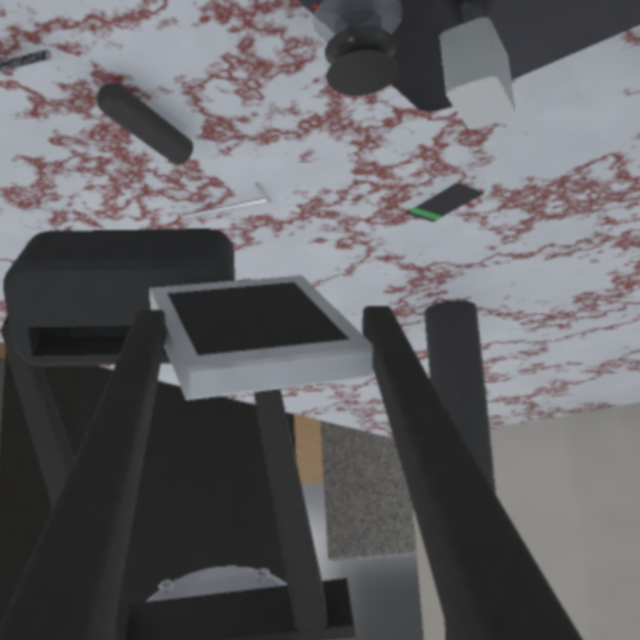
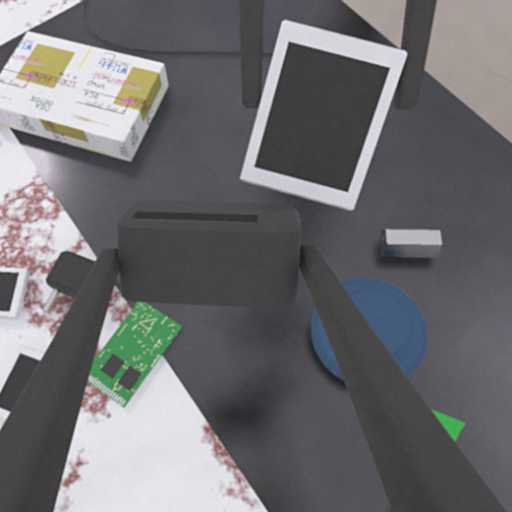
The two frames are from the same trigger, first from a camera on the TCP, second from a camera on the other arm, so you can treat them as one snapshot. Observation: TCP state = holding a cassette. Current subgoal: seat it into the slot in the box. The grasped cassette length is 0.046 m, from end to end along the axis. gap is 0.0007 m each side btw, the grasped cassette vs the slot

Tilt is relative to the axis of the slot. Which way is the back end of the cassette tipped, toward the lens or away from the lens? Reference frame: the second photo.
Away from the lens

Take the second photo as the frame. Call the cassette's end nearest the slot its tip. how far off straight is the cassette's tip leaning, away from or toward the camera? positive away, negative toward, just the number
-2°

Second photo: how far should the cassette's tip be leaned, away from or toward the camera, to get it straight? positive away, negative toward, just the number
+2°

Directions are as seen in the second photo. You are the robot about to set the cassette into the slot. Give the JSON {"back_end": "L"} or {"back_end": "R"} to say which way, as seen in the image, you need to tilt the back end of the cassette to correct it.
{"back_end": "L"}

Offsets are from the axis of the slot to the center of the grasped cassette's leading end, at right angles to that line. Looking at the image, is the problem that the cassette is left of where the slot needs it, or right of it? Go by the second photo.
It's right of it.

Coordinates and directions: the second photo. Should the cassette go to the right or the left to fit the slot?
It should go to the left.

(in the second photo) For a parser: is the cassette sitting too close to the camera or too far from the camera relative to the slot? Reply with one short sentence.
It is too far from the camera.

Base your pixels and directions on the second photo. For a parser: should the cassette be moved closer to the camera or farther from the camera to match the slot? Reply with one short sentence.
It should be moved closer to the camera.

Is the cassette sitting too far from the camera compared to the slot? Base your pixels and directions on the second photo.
Yes
